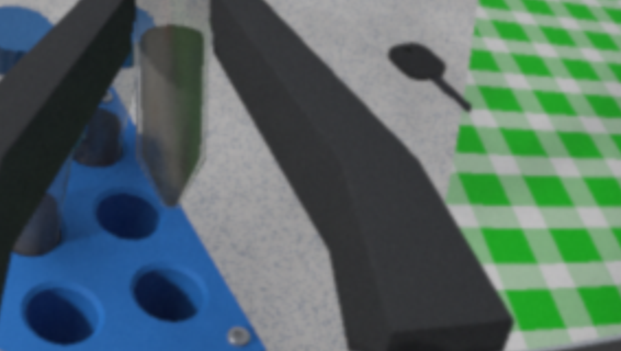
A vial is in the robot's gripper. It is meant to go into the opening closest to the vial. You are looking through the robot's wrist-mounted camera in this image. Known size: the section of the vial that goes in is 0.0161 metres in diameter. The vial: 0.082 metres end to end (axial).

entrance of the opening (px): [169, 291]
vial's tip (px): [170, 204]
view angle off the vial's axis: 52°
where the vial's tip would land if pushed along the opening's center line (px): [151, 269]
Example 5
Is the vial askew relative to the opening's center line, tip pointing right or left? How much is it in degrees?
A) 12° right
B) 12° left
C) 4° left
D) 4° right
A
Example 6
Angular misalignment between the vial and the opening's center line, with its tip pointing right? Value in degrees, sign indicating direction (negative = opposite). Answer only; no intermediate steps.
12
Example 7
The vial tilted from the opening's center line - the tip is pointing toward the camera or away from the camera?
toward
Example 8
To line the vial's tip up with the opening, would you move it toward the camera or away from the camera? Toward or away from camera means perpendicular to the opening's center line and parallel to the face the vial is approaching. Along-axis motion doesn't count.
toward
